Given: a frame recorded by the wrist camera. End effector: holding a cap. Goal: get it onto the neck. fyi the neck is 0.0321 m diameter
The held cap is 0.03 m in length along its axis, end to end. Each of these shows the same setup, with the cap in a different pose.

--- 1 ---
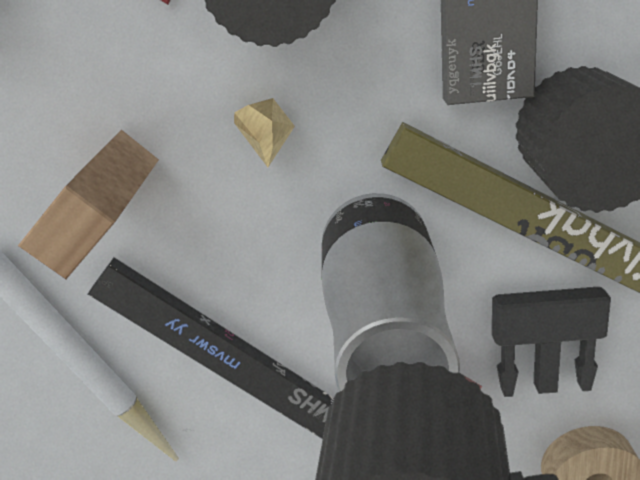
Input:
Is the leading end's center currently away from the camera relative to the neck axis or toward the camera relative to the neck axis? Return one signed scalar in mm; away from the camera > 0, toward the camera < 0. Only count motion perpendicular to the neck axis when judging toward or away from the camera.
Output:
-2
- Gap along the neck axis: 25 mm

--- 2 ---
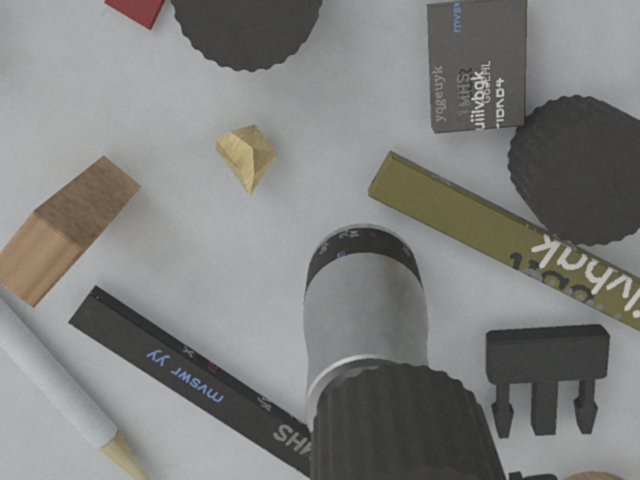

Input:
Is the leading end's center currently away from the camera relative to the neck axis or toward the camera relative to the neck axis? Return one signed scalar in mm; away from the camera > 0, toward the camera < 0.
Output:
-3
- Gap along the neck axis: 13 mm

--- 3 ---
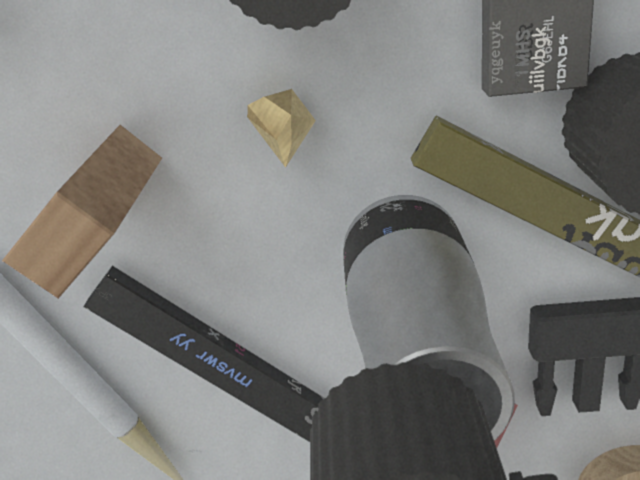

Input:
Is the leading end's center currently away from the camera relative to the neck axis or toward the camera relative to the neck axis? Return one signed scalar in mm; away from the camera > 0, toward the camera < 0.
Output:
3
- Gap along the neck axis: 2 mm

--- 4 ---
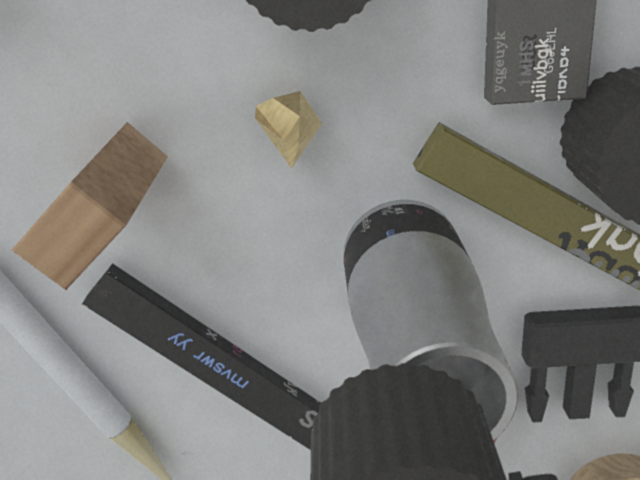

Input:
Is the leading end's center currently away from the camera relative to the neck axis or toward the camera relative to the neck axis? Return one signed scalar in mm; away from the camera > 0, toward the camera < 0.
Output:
2
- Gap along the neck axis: 4 mm

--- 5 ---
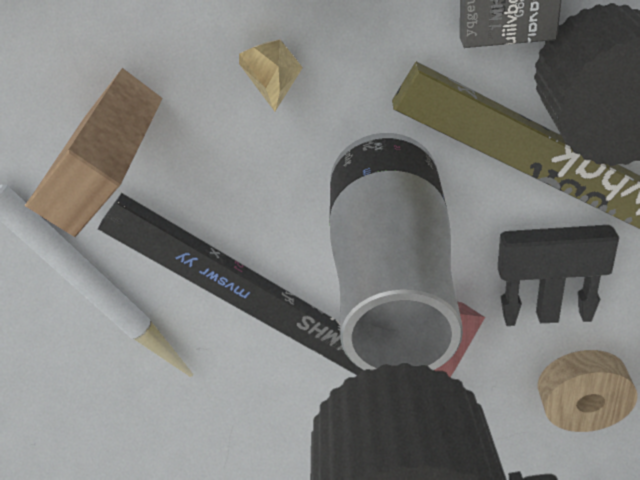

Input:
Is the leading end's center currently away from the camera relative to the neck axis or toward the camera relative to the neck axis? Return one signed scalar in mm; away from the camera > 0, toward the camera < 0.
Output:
-2
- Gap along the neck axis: 33 mm

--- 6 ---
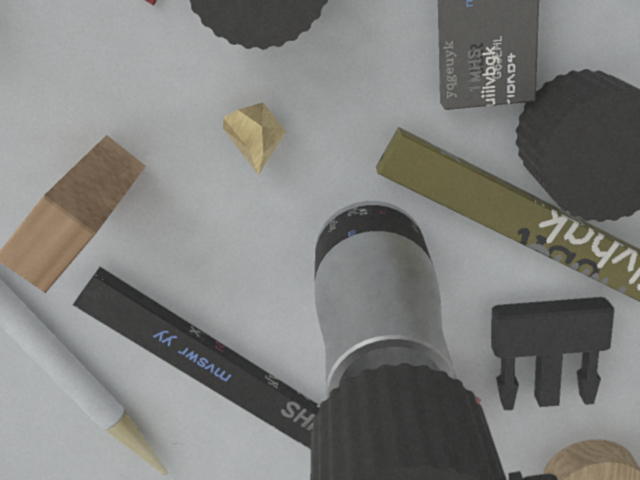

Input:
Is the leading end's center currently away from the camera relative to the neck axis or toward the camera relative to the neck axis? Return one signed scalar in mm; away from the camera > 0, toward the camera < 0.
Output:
0
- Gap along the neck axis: 15 mm

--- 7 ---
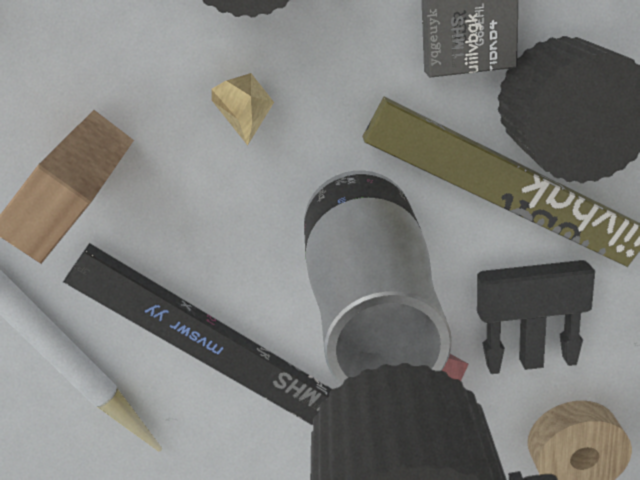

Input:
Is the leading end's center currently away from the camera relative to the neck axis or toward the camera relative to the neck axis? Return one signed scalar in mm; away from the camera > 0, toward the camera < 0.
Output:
7
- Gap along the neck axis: 24 mm

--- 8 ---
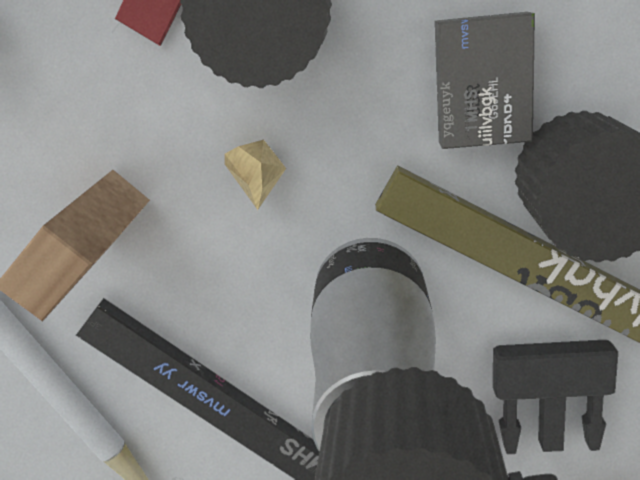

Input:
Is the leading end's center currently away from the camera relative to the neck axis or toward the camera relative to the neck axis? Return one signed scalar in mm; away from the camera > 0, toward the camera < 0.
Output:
-3
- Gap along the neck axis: 11 mm
